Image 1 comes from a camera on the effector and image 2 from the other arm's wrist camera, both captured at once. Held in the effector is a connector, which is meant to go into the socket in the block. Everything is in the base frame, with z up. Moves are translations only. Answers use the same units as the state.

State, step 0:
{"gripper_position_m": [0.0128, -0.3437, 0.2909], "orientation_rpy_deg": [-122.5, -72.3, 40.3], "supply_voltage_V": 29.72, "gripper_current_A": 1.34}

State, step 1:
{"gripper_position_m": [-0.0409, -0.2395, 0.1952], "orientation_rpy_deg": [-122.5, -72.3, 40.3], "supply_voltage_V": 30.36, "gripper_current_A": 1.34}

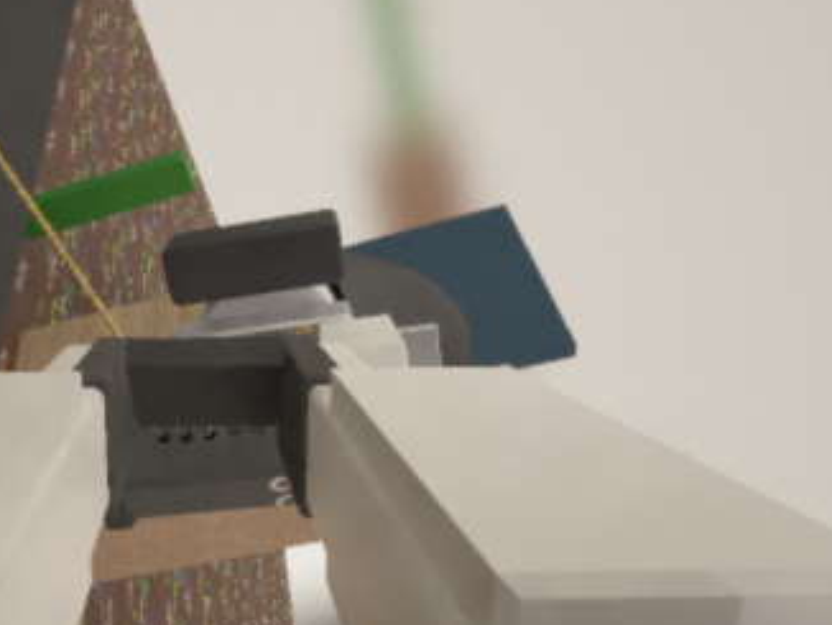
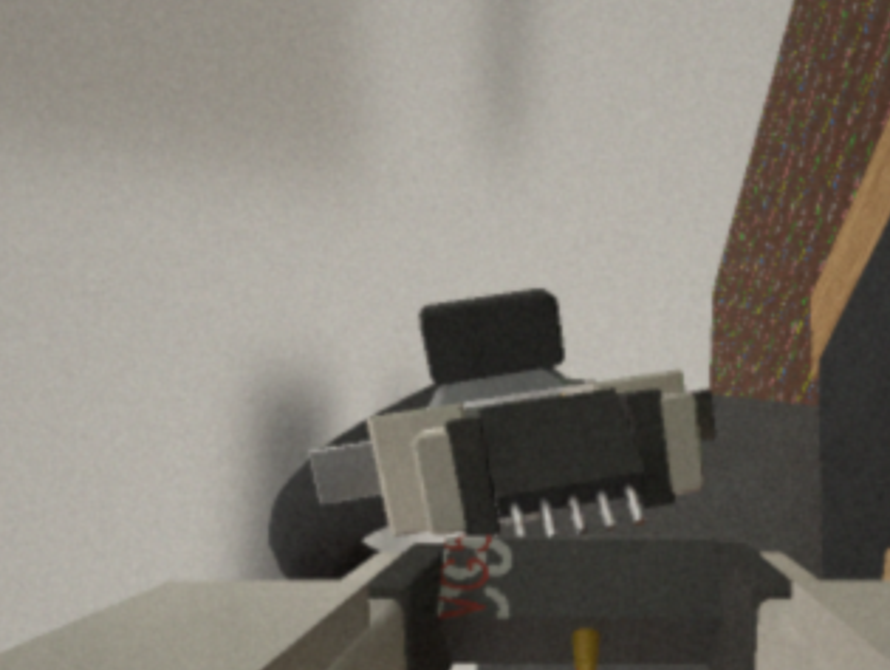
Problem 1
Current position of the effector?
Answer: [-0.0409, -0.2395, 0.1952]
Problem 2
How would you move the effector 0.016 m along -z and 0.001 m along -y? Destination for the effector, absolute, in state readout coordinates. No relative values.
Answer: [-0.0409, -0.2405, 0.1792]
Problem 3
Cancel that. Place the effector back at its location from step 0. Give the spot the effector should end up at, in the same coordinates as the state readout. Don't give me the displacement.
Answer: [0.0128, -0.3437, 0.2909]
